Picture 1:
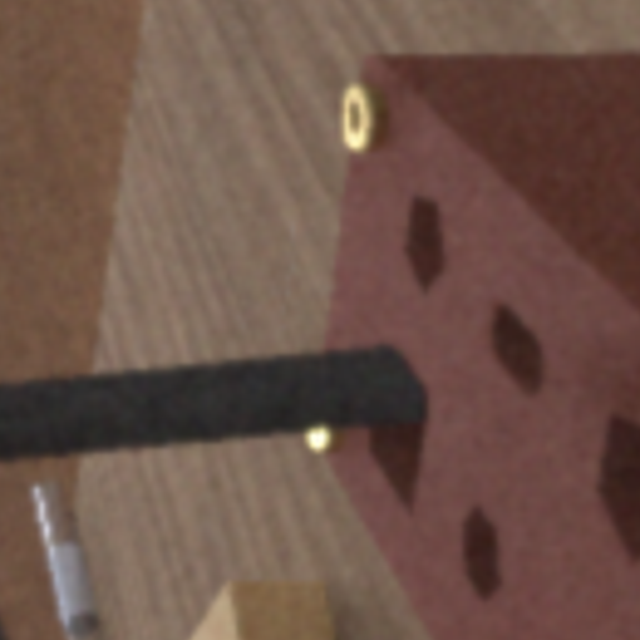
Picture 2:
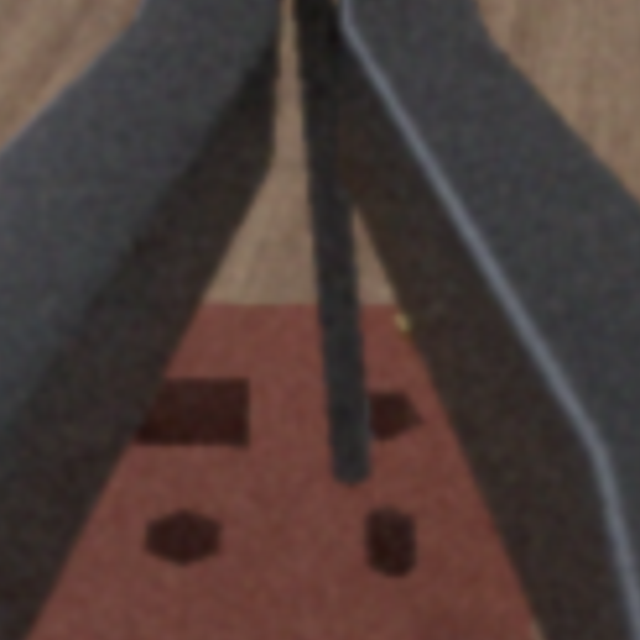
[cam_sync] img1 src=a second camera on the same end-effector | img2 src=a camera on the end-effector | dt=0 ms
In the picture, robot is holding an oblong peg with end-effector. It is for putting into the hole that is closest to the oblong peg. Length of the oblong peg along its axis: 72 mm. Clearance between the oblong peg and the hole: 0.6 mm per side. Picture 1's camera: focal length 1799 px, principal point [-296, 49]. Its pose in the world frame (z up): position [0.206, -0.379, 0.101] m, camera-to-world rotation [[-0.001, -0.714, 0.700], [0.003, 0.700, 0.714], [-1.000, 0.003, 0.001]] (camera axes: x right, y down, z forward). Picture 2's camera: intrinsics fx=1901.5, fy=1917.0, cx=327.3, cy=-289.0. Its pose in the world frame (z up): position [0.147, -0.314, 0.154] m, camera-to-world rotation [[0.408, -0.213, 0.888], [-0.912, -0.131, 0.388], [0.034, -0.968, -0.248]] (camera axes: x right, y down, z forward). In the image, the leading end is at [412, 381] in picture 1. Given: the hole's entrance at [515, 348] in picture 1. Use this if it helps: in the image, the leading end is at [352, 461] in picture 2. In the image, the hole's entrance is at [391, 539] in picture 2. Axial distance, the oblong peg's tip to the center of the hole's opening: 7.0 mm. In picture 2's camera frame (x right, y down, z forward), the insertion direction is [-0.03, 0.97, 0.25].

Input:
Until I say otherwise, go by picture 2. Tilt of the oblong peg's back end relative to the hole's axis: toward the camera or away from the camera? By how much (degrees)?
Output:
toward, 1 degree

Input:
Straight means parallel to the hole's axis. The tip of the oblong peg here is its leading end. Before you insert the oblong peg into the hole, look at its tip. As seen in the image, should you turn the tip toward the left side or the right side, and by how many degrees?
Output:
The left side, 6 degrees

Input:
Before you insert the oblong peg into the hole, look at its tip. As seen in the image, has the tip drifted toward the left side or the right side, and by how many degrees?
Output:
The right side, 6 degrees

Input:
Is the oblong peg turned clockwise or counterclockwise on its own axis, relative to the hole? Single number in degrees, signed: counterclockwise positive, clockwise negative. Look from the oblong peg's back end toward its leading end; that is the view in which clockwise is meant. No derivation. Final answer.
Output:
-2

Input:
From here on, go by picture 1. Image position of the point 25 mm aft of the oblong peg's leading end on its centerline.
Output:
[97, 412]

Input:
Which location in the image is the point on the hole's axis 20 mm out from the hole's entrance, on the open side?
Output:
[259, 349]

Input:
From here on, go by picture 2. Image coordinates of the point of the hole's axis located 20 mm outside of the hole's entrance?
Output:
[400, 344]

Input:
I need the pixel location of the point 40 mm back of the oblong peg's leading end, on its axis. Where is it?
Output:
[318, 53]

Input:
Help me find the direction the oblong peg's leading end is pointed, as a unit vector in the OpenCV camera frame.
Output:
[0.08, 0.97, 0.25]

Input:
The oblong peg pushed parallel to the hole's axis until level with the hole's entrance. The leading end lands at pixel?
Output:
[349, 528]

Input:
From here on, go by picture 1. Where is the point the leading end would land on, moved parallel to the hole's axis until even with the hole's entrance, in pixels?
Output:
[500, 381]

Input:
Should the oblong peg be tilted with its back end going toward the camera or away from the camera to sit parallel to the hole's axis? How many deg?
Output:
toward, 3 degrees

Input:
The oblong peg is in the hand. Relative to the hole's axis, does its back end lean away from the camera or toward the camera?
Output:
away
